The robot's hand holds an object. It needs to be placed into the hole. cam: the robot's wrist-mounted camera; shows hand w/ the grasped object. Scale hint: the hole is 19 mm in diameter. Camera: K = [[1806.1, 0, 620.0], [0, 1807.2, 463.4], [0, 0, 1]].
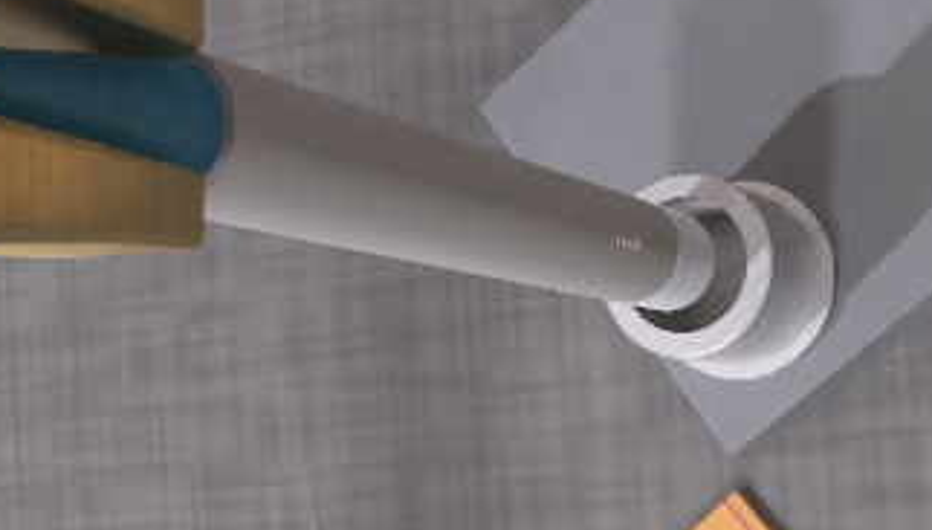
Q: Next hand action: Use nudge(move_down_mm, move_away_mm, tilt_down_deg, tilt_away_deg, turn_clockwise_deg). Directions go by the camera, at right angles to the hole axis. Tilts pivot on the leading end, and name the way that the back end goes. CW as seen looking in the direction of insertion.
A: nudge(0.0, 0.0, 0, 0, 0)
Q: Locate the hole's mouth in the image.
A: (683, 264)
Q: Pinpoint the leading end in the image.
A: (671, 262)
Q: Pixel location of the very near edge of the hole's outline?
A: (744, 281)
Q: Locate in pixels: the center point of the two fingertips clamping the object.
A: (133, 120)
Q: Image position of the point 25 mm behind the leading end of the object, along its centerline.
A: (593, 241)
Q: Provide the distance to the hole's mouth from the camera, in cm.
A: 25.2 cm
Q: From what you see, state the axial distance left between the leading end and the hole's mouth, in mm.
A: 4.3 mm
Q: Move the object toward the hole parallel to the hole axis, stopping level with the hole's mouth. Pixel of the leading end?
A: (683, 265)
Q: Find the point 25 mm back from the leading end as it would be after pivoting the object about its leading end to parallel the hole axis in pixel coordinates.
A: (595, 241)
